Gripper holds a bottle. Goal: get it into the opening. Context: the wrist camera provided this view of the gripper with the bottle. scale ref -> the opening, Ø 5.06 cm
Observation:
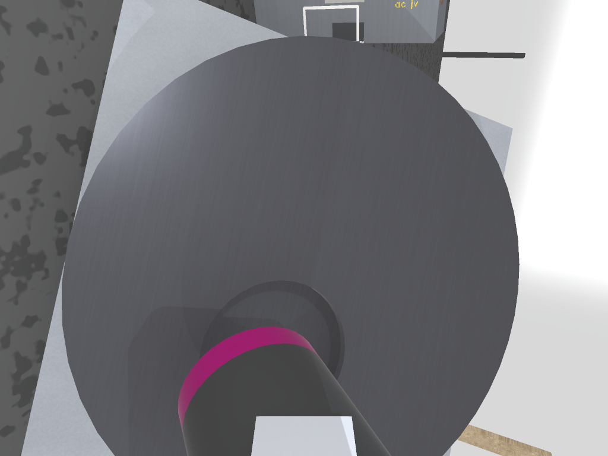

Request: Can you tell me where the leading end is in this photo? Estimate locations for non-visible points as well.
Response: (250, 383)
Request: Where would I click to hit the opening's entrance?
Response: (277, 356)
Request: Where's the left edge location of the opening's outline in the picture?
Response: (198, 367)
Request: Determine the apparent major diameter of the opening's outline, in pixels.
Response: 158
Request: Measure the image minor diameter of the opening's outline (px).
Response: 137
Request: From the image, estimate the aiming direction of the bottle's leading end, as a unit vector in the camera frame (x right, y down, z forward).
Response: [-0.42, -0.36, 0.83]
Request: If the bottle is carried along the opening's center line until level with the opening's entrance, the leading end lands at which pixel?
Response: (239, 365)
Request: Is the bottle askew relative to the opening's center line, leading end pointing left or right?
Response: left
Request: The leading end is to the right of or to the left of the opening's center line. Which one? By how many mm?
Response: 12.7 mm left
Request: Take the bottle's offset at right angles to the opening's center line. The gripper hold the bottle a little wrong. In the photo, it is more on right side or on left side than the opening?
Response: Left side
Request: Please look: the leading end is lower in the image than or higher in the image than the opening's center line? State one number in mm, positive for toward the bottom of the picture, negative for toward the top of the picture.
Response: 1.2
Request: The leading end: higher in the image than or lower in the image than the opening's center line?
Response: lower
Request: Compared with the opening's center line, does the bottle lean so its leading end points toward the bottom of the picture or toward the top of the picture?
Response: up
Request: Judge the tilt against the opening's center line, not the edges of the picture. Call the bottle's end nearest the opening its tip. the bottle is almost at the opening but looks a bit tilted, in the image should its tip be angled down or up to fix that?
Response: its tip should be angled down.
